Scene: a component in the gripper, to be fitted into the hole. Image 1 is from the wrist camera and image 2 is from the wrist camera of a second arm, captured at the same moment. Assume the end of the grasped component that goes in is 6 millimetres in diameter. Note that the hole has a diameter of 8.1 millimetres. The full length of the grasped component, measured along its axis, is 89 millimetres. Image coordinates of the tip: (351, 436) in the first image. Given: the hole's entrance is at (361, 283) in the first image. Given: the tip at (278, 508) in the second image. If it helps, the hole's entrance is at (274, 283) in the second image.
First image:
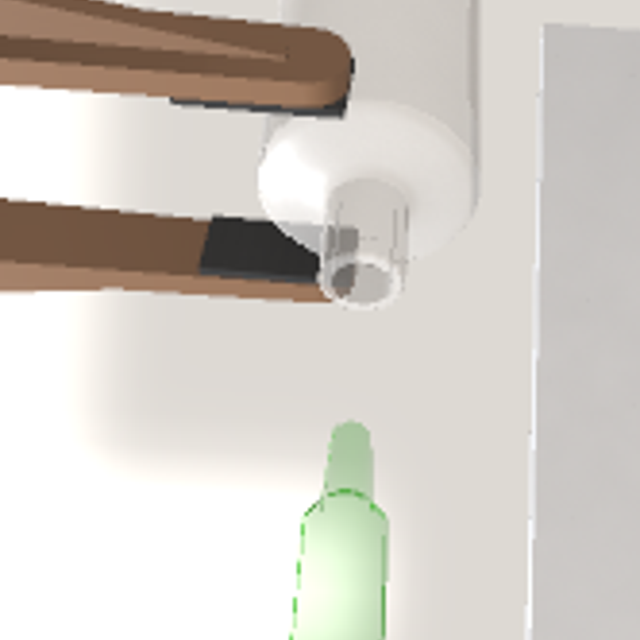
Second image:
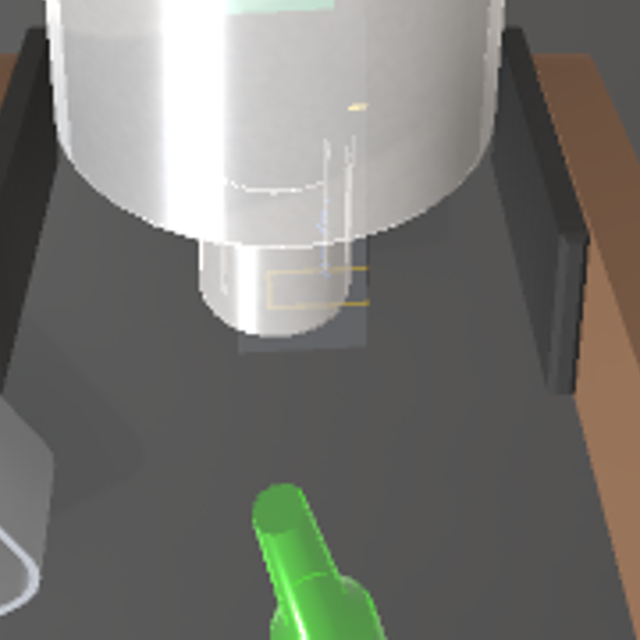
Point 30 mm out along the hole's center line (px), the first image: (348, 471)
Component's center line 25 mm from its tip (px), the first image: (340, 586)
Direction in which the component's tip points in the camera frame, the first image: [0.00, -0.64, 0.77]
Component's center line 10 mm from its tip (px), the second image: (307, 583)
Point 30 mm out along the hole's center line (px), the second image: (274, 548)
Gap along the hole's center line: 0.025 m
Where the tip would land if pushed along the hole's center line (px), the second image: (279, 283)
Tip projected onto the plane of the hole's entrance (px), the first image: (362, 282)
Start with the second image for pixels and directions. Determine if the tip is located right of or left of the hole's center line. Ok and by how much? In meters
0.000 m
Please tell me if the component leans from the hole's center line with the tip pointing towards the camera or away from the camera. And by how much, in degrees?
Towards, 1 degree
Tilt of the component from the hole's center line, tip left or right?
Left
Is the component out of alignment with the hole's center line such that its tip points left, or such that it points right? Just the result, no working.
Left
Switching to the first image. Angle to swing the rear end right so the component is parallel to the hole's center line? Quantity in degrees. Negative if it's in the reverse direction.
0
